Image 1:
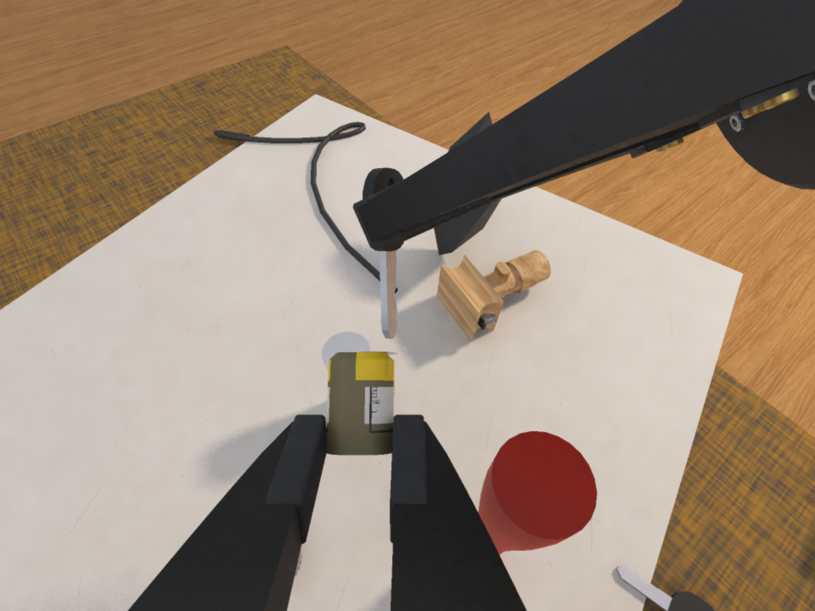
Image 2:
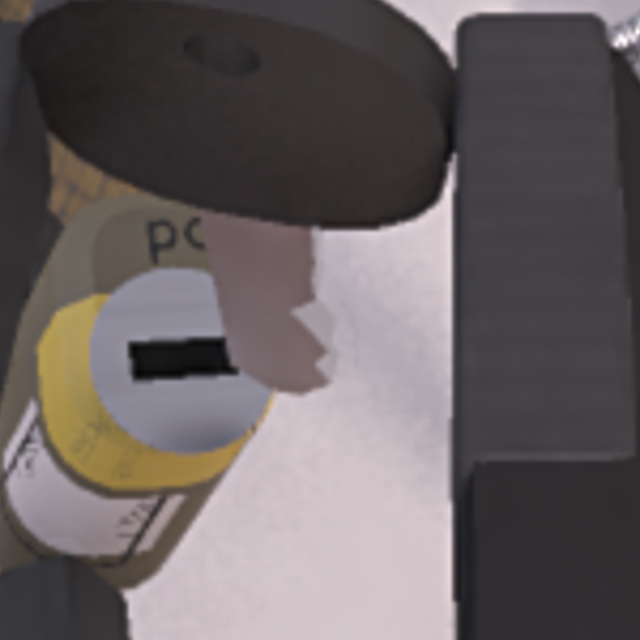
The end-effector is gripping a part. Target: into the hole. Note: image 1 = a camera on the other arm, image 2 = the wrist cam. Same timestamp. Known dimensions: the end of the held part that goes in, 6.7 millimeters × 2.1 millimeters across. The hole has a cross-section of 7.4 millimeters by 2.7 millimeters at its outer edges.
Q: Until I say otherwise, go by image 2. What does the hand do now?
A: Tilt the part's back end 21° right and 4° up in the image, pivoting on its tip. Roll it 24° counterclockwise, as seen from its back end. Move the part 5.9 mm left and 2.5 mm up in the image. Then push it straight in.
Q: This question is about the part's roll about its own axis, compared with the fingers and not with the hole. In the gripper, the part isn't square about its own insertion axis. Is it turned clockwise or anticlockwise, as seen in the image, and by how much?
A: clockwise, 12°
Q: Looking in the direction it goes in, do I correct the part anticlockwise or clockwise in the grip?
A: anticlockwise
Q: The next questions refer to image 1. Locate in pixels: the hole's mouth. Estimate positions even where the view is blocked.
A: [375, 353]
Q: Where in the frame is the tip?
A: [390, 337]
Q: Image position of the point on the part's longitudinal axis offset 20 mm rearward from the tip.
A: [388, 270]
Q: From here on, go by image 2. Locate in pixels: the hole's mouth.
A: [183, 358]
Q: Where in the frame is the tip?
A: [289, 377]
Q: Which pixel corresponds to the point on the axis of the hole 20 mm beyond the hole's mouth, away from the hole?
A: [272, 211]
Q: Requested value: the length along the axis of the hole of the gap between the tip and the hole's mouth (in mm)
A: 5.0
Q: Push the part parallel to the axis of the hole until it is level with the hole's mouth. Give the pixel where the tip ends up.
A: [266, 410]
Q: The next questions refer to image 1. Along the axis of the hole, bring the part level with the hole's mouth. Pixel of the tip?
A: [389, 354]
